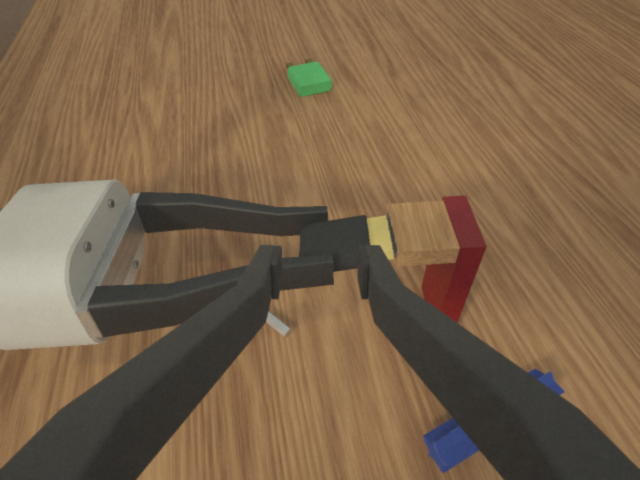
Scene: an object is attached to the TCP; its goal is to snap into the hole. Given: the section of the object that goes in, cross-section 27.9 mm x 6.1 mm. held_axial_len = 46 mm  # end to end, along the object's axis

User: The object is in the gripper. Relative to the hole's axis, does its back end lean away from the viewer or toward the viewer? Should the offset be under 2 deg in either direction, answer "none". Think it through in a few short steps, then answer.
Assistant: If it were straight, the object would be seen about 80° from end-on
It's seen about 89° from end-on
Its back end leans 89 - 80 = 9° away from the viewer, so its tip points toward the viewer
Answer: Away

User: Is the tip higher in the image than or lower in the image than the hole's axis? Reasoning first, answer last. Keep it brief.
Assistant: Tip at (390, 236), hole at (391, 234)
Gap along the axis ≈ 1.3 mm
Pushed straight in, it lands at (392, 236)
Its miss has a component of 2.0 px toward the bottom of the picture
Scale that way ≈ 1.97 px/mm
Offset = 2.0 / 1.97 = 1.0 mm
Answer: Lower

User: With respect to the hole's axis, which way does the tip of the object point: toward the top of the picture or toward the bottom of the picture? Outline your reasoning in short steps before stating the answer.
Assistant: Tip at (390, 236)
30 mm back along its center line: (331, 245)
If it were straight, that would be at (330, 239)
The difference has a component of 5.4 px toward the bottom of the picture
At about 1.96 px/mm, that's 5.4 / 1.96 = 2.8 mm
Its back end leans asin(2.8 / 30) = 5° that way, so its tip points toward the top of the picture
Answer: Up

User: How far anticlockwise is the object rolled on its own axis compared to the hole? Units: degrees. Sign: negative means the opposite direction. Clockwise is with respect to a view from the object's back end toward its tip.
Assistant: 9
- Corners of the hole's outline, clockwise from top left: (388, 210), (397, 251), (395, 259), (387, 218)
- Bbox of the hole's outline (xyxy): [387, 210, 397, 259]
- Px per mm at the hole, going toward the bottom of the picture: 2.0
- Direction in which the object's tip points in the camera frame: [0.98, -0.15, -0.13]
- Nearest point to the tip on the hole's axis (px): (389, 234)
